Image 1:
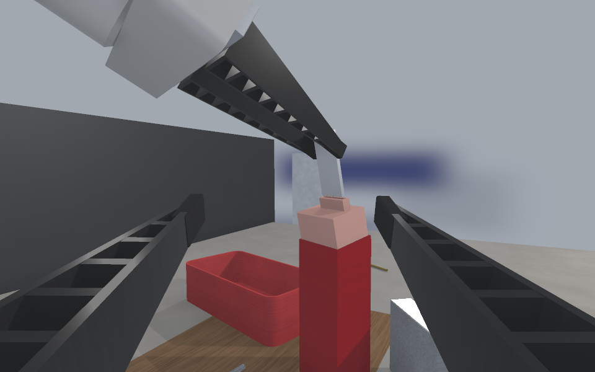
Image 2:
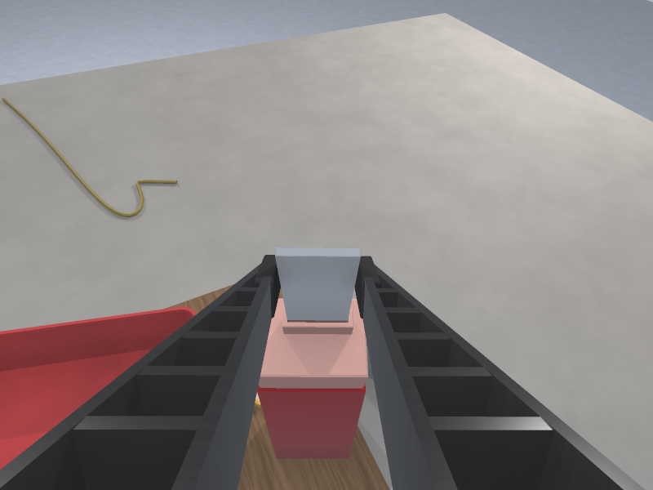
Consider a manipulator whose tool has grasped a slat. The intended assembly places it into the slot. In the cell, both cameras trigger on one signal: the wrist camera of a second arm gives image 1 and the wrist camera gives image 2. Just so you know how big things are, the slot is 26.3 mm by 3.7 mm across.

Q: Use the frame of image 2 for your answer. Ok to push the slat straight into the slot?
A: Yes. It's lined up and straight, so guide it straight in.
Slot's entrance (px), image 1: (333, 197)
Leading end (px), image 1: (333, 195)
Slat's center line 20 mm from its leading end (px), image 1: (329, 173)
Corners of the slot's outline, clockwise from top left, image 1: (322, 197), (325, 196), (345, 198), (342, 199)
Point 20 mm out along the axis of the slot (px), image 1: (330, 175)
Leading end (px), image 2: (317, 317)
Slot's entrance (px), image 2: (318, 318)
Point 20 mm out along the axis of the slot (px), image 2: (318, 300)
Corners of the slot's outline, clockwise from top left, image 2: (287, 314), (348, 314), (348, 322), (287, 322)
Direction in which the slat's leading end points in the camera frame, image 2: [-0.02, 0.51, 0.86]
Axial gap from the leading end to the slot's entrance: 1.5 mm
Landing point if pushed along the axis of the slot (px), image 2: (317, 318)
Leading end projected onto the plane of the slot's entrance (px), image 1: (333, 197)
